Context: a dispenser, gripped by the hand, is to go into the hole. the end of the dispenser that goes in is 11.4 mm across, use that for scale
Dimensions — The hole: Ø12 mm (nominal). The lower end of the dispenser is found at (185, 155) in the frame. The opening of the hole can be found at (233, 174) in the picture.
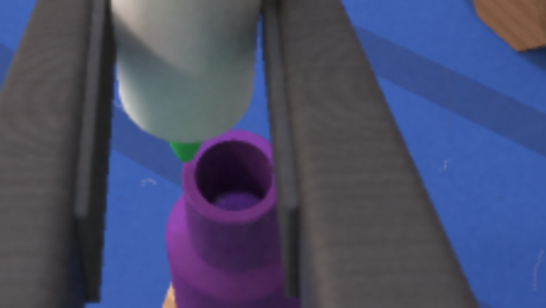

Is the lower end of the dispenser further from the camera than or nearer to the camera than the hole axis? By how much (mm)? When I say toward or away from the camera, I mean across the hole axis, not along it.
4 mm nearer
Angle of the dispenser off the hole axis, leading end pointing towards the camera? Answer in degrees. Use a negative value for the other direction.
1.2
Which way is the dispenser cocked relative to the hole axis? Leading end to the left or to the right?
left
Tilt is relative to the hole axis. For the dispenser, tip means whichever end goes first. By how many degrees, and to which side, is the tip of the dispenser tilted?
2.8° to the left
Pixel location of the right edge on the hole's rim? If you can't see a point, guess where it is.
(272, 172)
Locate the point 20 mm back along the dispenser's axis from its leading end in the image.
(185, 81)
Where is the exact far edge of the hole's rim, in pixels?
(230, 140)
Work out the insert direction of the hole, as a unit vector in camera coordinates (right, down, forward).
[0.10, 0.54, 0.84]
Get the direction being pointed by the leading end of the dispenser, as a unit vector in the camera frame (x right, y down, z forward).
[0.05, 0.56, 0.83]
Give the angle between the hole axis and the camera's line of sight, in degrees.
25.6
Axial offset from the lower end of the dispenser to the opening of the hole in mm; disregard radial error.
16 mm
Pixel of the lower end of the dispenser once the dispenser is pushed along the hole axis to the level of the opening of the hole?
(191, 203)
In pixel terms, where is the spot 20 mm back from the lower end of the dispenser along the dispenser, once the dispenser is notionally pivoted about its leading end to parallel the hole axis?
(178, 84)
